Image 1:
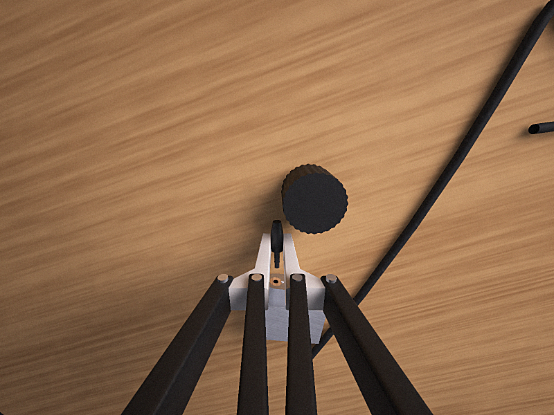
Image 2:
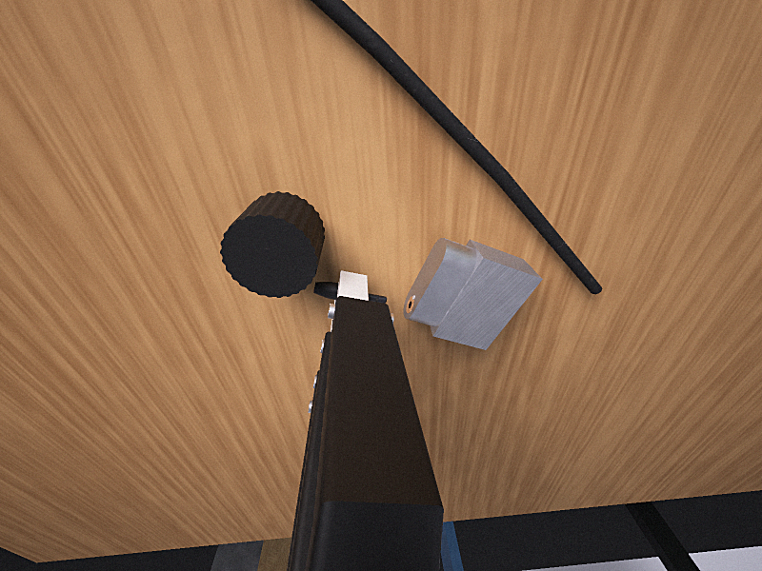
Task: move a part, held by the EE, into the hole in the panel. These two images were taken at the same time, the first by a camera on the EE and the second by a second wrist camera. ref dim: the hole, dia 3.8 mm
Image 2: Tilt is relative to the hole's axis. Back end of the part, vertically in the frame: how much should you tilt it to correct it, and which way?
6°, up

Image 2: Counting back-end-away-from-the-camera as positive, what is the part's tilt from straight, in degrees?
4 degrees

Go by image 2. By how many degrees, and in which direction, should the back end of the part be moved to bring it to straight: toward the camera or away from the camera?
4°, toward the camera

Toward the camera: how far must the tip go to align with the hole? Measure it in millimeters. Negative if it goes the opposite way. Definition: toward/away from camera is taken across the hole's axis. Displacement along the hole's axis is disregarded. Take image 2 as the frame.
-0.3
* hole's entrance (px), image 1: (275, 281)
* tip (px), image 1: (277, 267)
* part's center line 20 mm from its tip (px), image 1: (277, 241)
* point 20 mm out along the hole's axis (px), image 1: (279, 257)
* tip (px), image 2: (386, 300)
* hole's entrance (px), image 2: (410, 304)
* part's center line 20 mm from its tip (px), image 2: (345, 292)
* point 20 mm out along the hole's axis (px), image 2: (372, 293)
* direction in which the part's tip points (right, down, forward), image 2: [0.97, 0.18, 0.19]
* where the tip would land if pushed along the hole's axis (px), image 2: (409, 306)
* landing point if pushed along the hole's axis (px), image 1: (274, 282)

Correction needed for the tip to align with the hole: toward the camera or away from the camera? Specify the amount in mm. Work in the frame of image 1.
0.9 mm away
